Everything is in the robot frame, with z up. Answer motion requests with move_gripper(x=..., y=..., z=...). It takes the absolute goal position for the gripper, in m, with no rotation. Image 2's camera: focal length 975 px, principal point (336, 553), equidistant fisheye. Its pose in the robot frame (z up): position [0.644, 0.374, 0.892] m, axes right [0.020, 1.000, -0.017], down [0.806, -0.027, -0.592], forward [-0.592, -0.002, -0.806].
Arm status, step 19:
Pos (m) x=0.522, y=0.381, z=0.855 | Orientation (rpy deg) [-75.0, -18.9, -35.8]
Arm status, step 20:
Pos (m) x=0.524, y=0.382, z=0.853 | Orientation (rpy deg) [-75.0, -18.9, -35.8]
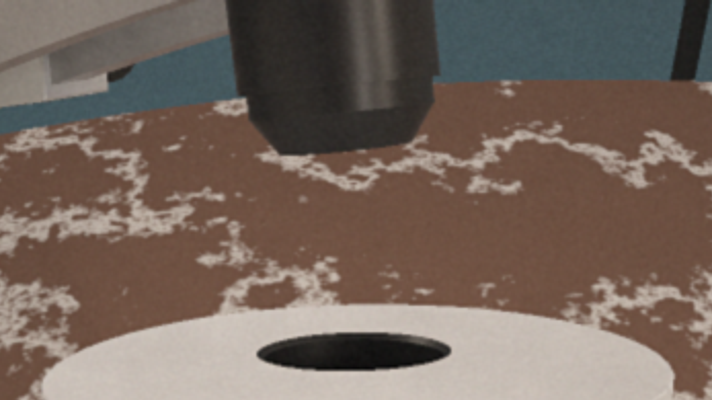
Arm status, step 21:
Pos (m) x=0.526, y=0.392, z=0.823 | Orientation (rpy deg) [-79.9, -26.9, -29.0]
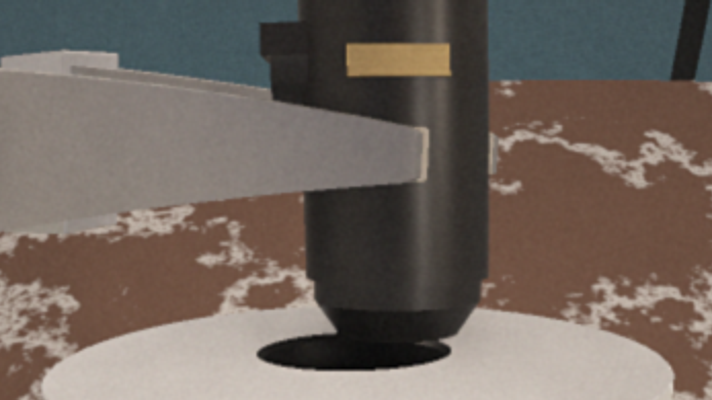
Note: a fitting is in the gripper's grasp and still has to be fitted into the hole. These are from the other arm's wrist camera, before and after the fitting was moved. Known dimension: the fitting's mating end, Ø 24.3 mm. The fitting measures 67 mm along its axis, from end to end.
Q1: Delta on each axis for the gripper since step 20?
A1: x=0.002, y=0.010, z=-0.030
